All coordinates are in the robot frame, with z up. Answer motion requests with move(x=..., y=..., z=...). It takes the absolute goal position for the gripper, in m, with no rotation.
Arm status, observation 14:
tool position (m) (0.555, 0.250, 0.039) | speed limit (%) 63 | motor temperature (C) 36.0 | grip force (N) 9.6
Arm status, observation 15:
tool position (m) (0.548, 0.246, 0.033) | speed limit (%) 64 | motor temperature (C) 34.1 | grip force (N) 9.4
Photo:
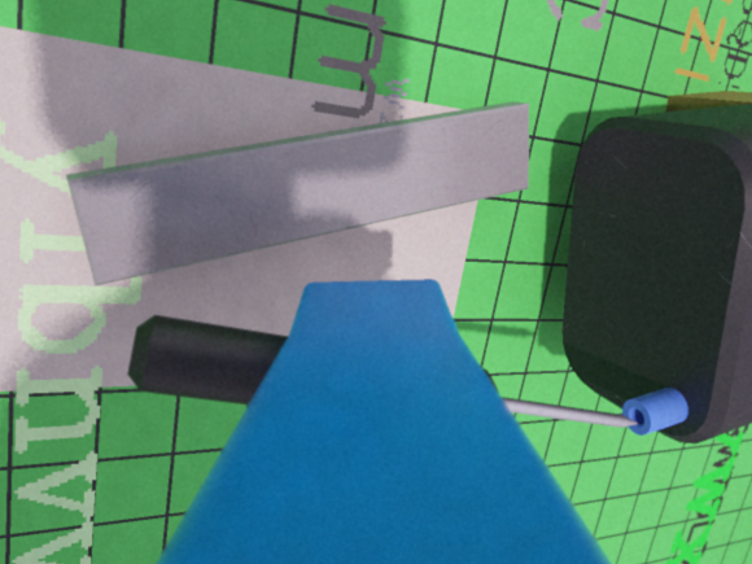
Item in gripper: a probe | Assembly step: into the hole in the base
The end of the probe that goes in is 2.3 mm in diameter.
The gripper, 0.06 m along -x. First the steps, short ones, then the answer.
Now at (0.548, 0.246, 0.033)
Move by (-0.060, 0.000, 0.000)
x: 0.548 - 0.060 = 0.488
y: 0.246 + 0.000 = 0.246
z: 0.033 + 0.000 = 0.033
=> move(x=0.488, y=0.246, z=0.033)
